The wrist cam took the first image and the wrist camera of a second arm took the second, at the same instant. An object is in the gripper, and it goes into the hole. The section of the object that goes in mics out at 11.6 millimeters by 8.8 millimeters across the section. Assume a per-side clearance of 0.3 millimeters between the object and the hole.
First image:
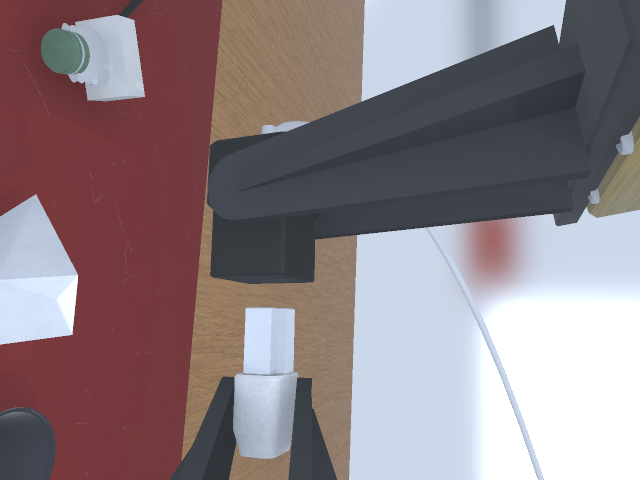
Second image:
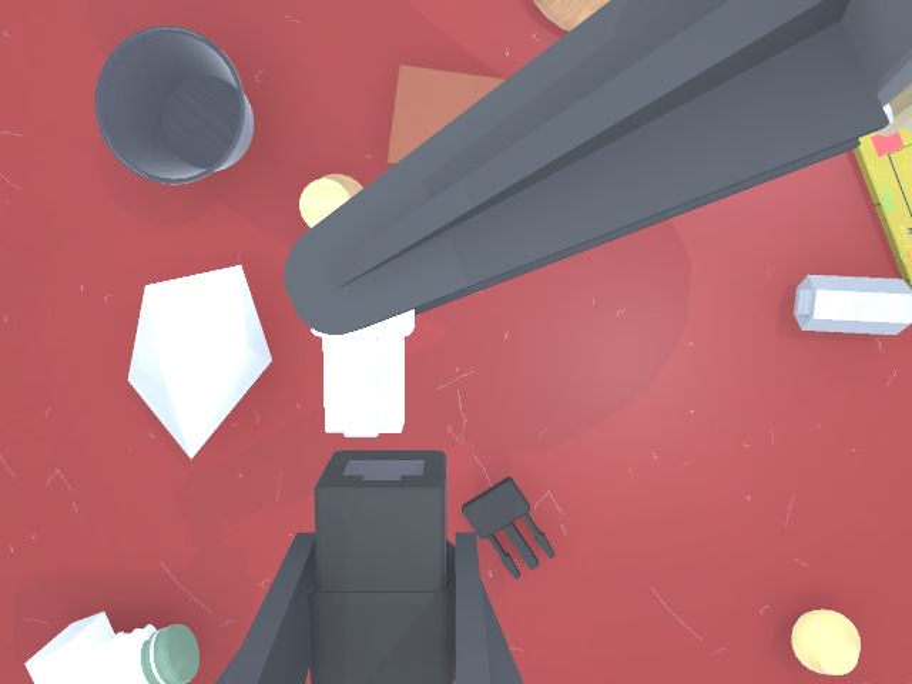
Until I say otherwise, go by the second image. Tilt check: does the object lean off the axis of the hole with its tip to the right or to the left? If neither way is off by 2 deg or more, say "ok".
ok
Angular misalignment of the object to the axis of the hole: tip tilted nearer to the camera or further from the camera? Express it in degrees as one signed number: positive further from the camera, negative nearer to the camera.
0
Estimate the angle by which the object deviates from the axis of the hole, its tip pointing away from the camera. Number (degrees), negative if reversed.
0
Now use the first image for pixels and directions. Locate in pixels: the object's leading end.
(269, 308)
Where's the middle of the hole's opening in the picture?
(264, 279)
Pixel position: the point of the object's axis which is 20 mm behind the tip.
(267, 395)
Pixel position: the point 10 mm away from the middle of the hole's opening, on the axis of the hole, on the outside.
(263, 322)
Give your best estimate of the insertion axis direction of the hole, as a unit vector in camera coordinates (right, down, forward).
[0.01, -0.99, 0.17]
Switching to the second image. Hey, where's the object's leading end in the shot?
(366, 427)
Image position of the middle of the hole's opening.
(384, 467)
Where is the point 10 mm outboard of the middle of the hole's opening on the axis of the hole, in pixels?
(383, 406)
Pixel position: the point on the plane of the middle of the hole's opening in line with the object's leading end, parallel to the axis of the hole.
(366, 467)
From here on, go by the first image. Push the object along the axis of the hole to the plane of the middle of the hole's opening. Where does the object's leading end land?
(270, 280)
